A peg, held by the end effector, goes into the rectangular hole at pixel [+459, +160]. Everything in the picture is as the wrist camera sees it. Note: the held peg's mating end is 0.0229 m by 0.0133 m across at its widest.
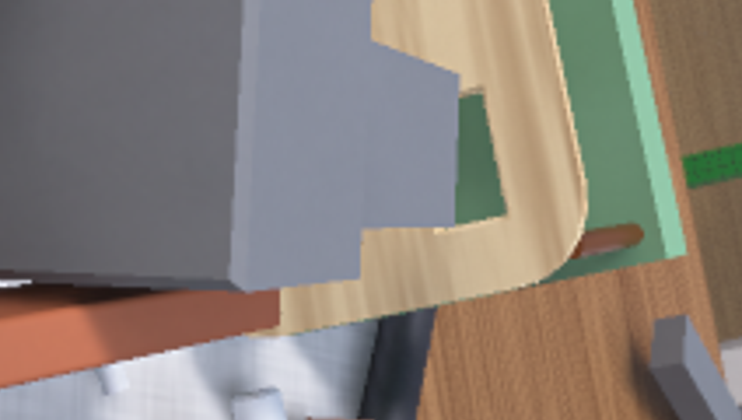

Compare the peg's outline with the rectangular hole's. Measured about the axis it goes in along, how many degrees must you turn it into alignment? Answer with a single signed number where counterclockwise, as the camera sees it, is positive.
+14 degrees
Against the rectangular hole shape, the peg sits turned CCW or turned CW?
CW
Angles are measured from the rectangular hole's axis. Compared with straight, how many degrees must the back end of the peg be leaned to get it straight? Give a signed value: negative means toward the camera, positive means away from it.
+10°
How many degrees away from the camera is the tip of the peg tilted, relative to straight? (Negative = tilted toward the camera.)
10°
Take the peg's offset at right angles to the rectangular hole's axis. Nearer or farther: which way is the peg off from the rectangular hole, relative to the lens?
Nearer
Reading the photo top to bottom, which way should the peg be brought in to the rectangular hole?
Toward the bottom
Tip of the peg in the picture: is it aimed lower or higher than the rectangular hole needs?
lower
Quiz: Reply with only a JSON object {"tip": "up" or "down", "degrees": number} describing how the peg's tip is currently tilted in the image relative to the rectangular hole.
{"tip": "down", "degrees": 3}
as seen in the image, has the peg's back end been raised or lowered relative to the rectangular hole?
it's been raised.
